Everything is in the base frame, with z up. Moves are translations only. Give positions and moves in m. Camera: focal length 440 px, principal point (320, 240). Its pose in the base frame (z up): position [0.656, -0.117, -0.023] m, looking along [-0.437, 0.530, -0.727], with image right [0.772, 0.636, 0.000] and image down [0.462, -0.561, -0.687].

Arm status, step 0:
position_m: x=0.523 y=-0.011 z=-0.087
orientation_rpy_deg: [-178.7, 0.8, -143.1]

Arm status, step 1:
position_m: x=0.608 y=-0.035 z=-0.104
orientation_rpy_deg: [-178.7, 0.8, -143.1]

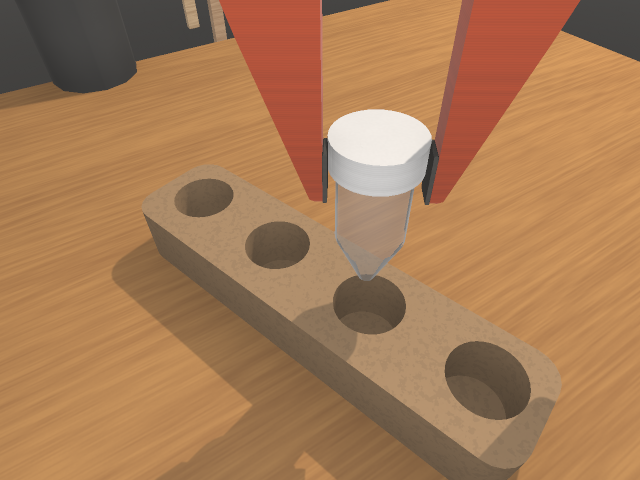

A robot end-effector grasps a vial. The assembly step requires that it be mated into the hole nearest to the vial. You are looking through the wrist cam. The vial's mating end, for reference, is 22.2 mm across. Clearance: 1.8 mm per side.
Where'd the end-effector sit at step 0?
x=0.523 y=-0.011 z=-0.087

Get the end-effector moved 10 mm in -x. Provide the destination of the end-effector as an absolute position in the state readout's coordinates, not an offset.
x=0.598 y=-0.035 z=-0.104

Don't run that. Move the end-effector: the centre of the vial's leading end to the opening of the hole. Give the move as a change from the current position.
x=0.004 y=-0.003 z=-0.009
